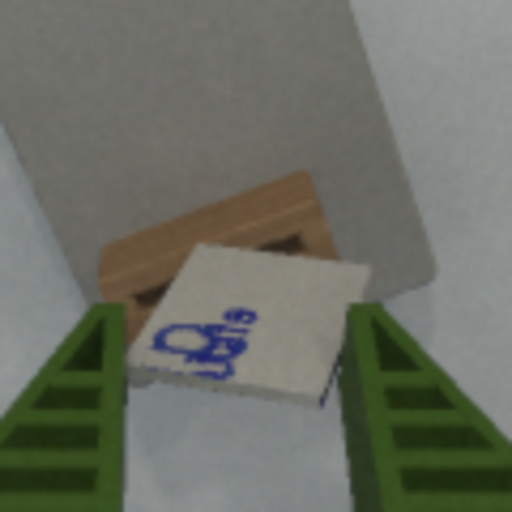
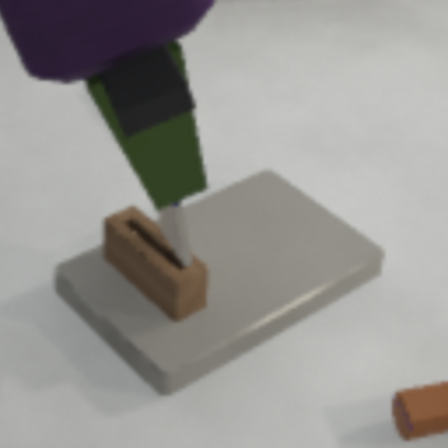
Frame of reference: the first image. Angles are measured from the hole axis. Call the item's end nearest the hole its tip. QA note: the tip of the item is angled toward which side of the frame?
Right
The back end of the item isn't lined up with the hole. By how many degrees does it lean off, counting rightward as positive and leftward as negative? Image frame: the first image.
-19°
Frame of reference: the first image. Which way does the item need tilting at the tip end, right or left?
Left
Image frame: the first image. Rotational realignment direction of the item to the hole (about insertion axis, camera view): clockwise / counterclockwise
counterclockwise
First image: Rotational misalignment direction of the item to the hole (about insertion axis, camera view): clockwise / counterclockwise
clockwise
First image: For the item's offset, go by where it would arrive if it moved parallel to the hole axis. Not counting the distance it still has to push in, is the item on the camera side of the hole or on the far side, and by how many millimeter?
On the camera side, 2 mm.
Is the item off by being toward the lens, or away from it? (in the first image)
Toward the lens, 2 mm.
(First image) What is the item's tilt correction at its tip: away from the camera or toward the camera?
The tip needs 3° away from the camera.
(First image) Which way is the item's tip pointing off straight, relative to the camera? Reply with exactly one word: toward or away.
toward
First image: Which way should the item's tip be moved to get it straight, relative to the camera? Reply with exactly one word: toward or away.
away
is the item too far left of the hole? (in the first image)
no
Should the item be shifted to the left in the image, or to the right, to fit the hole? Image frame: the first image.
It should be shifted to the left.
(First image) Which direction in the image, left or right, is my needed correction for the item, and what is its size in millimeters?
Left, 9 mm
